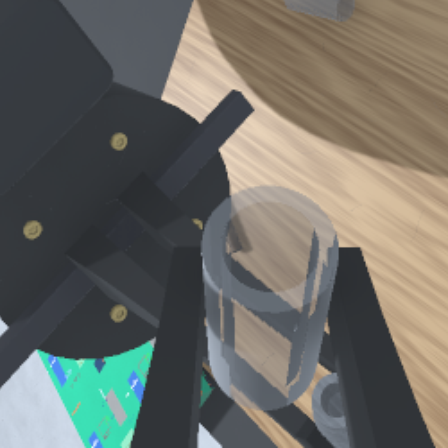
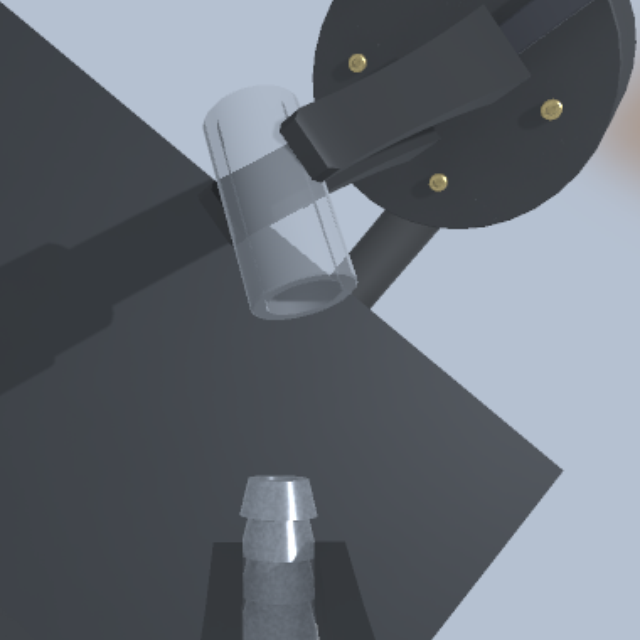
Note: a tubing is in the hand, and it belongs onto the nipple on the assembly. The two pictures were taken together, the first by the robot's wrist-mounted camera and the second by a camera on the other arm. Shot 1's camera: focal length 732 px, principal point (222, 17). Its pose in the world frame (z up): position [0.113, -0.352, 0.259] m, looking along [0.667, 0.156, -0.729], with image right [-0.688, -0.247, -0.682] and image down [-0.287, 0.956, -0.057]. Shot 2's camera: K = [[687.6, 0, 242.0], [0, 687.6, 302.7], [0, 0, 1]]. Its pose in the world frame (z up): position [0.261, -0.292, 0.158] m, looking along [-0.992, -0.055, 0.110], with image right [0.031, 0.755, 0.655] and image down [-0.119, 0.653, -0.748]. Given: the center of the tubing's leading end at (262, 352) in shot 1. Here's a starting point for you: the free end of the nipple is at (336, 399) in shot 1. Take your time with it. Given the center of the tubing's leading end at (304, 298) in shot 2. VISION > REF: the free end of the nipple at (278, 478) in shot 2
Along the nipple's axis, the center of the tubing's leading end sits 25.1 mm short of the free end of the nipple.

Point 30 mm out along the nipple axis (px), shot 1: (285, 335)
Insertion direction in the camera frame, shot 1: [0.34, 0.65, 0.68]
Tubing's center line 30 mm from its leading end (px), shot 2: (253, 126)
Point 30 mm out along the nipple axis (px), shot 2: (279, 268)
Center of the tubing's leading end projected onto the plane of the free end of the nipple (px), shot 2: (305, 481)
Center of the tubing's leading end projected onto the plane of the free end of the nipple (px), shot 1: (308, 403)
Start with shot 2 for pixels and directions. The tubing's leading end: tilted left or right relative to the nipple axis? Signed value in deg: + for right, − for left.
15
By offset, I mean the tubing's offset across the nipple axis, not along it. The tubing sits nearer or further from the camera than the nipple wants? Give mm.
Nearer, 3.1 mm.
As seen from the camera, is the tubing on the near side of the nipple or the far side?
near
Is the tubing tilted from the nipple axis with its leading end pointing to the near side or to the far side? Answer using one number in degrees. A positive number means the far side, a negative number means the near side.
-12
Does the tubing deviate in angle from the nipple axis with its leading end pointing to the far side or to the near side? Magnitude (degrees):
Near side, 12°
